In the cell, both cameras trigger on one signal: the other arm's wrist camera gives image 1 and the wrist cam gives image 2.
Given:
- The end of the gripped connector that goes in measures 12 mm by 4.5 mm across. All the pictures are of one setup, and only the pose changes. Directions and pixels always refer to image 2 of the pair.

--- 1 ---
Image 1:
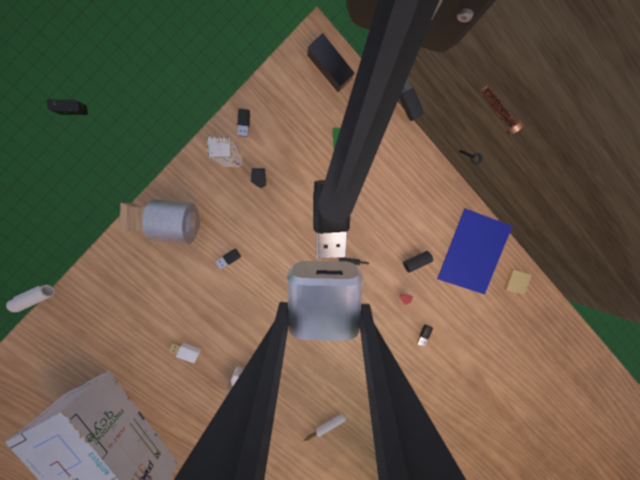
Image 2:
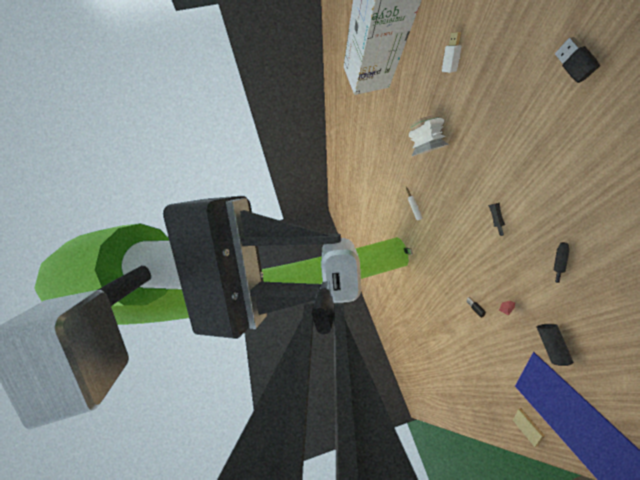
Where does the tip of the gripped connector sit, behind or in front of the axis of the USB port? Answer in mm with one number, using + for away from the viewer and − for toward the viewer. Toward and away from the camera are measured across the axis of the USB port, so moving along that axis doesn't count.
0.4

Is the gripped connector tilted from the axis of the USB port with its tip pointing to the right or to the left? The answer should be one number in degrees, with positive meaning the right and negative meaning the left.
6

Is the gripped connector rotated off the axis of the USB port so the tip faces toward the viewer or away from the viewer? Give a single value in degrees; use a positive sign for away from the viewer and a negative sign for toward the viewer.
0

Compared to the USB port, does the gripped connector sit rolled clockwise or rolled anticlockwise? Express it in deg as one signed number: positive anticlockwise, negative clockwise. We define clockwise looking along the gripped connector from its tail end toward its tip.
10
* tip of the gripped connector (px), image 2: x=328, y=290
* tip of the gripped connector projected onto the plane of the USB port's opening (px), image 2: x=328, y=282
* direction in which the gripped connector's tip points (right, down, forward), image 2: [0.14, -0.26, 0.96]

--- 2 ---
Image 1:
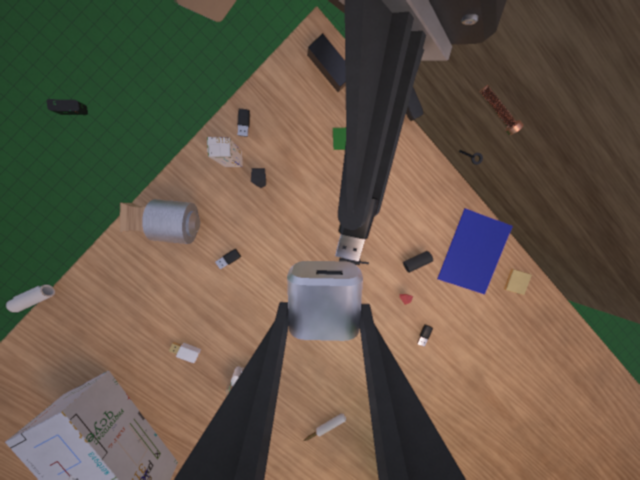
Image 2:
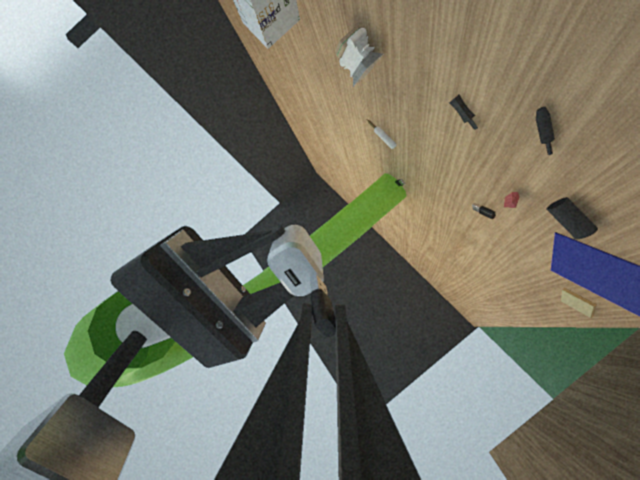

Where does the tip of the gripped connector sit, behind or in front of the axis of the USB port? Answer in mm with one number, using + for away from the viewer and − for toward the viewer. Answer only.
0.8

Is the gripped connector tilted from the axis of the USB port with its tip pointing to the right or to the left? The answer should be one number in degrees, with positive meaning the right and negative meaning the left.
-5

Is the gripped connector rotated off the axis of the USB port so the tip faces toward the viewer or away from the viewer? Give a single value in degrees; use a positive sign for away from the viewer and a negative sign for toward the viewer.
-10

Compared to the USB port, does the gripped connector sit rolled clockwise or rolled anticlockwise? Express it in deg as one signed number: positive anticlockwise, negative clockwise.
-2
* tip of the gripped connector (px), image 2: x=317, y=282
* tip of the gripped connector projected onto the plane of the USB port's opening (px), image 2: x=317, y=279
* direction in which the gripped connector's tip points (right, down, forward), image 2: [-0.13, -0.54, 0.83]

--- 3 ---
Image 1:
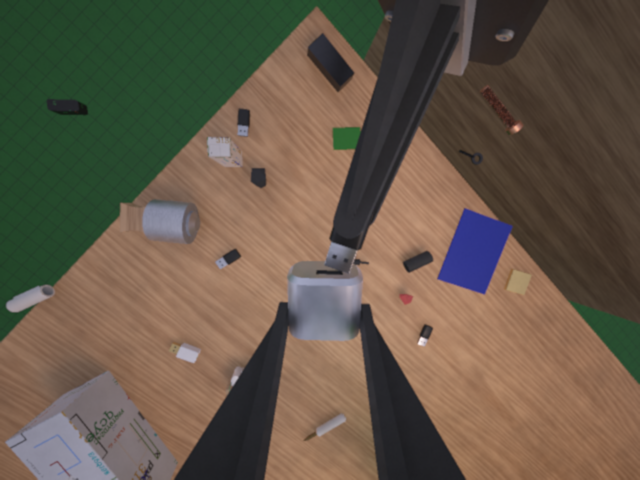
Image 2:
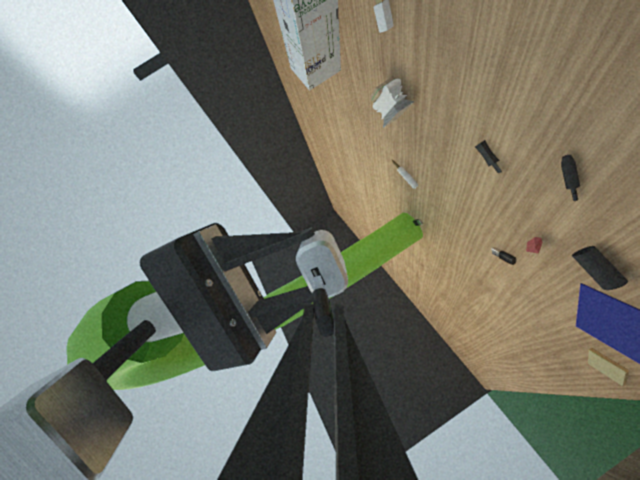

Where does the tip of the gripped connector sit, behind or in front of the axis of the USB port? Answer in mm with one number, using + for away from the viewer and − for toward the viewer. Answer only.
3.3

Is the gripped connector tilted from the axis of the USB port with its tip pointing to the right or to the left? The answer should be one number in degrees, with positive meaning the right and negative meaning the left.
-8

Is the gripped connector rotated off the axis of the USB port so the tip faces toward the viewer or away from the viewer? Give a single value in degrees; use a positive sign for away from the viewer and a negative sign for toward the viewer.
-13

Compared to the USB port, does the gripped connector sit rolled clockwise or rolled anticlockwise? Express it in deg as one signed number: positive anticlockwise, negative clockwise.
-9
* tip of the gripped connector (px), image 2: x=319, y=284
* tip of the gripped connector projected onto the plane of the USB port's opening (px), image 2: x=319, y=282
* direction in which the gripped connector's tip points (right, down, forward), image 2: [-0.09, -0.46, 0.88]

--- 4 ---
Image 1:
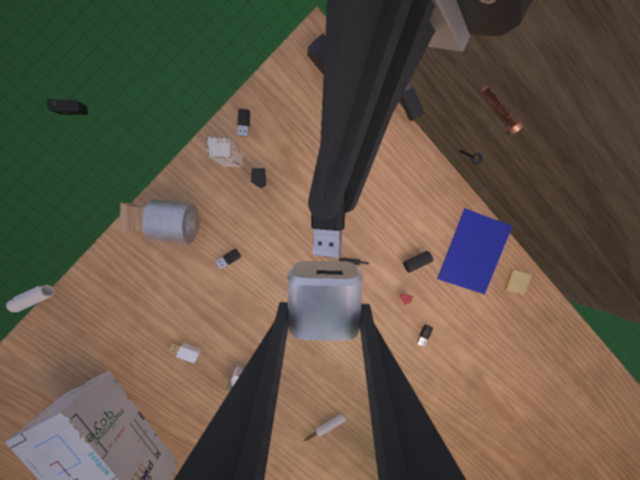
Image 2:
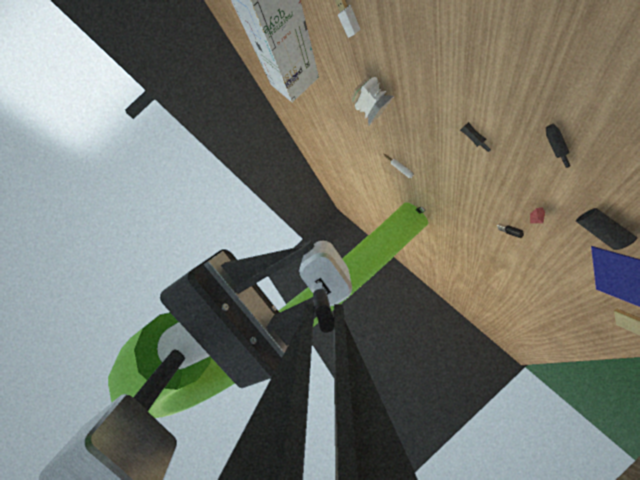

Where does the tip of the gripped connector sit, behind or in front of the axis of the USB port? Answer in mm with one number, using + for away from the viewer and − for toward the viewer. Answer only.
-0.4

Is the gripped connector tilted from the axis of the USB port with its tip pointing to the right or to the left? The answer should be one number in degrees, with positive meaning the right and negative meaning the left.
-6

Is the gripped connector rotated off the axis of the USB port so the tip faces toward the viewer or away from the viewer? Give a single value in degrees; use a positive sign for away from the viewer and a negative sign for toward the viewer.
4

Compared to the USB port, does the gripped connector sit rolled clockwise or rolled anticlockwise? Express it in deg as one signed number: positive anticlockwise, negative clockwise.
-21
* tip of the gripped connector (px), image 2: x=320, y=292
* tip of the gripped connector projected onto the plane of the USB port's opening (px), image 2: x=320, y=286
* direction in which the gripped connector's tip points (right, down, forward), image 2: [-0.07, -0.18, 0.98]

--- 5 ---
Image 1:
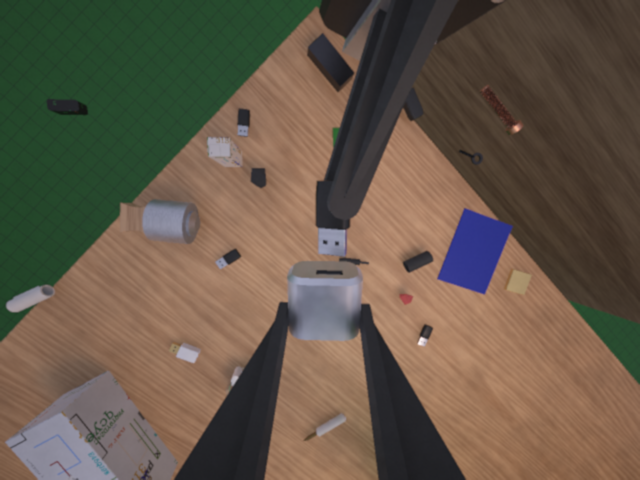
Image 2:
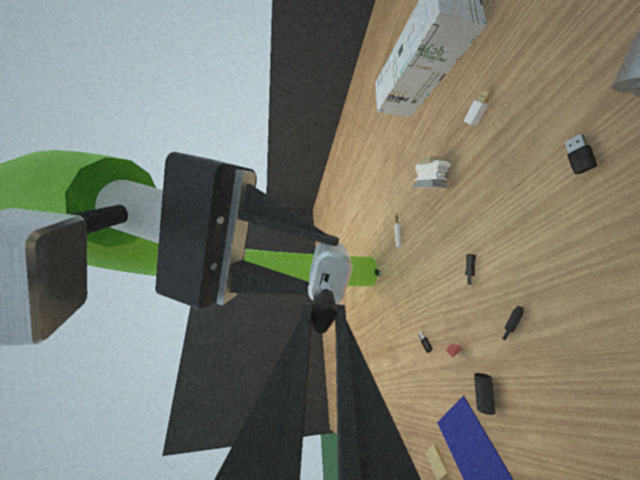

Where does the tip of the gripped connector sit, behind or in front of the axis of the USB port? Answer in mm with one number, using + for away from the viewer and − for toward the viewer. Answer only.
0.6

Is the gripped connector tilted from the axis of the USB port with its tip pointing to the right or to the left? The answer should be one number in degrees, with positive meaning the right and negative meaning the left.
-3

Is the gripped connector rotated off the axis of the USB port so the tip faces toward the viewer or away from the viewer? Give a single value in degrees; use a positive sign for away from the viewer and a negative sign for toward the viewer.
0

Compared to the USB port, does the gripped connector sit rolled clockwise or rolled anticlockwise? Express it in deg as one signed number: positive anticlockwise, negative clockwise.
-18
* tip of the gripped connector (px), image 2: x=321, y=290
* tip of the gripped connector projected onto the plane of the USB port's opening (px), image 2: x=321, y=283
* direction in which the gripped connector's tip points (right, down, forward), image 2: [-0.06, -0.25, 0.97]

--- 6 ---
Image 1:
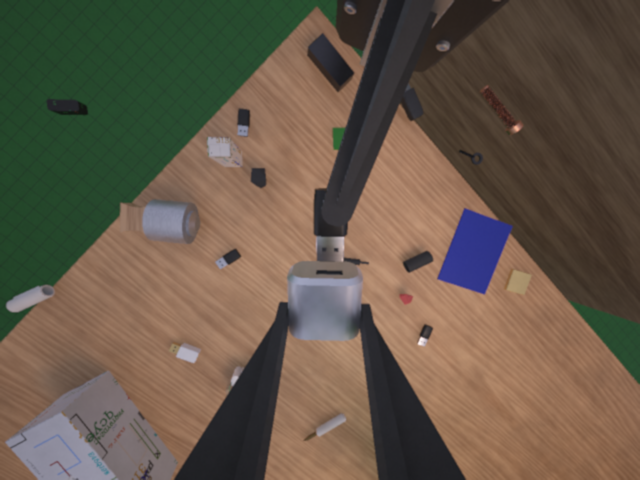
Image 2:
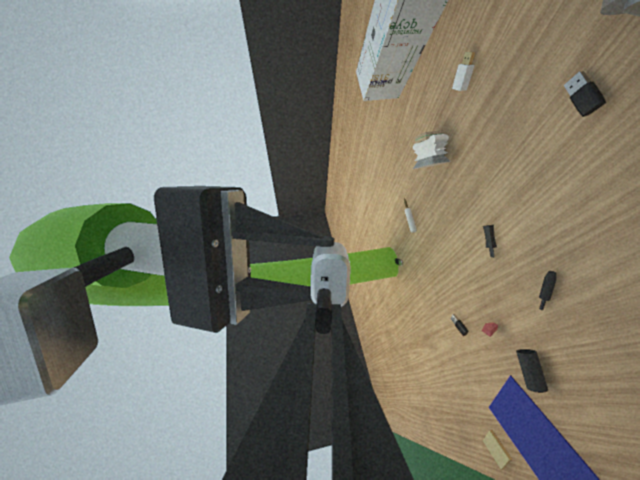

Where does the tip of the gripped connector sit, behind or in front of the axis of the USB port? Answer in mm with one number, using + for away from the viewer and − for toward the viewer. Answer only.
0.0

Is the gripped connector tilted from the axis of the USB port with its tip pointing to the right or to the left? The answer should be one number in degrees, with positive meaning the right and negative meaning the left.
0

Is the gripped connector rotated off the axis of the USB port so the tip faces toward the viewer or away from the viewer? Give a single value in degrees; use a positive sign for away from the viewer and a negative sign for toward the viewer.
0

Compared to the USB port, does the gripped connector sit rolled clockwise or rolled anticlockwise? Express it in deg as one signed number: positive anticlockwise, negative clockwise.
0
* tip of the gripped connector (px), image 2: x=324, y=290
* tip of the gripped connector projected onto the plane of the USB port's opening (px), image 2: x=324, y=285
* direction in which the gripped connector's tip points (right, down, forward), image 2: [0.03, -0.24, 0.97]
